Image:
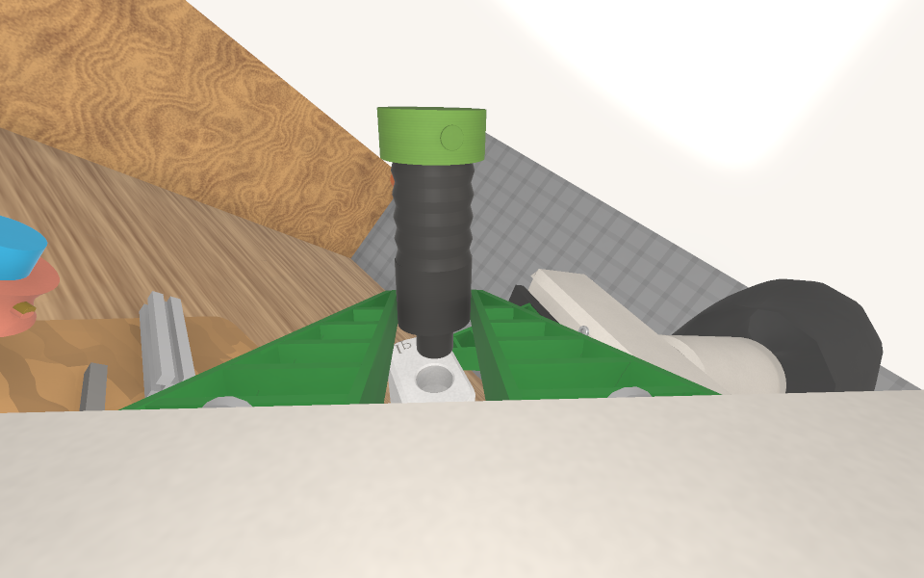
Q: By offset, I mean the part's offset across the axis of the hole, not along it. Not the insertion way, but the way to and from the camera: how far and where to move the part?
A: 5.0 mm farther from the camera
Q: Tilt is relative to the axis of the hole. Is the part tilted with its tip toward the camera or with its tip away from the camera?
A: It's tilted 9° with its tip toward the camera.
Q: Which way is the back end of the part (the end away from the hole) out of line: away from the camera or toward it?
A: Away from the camera
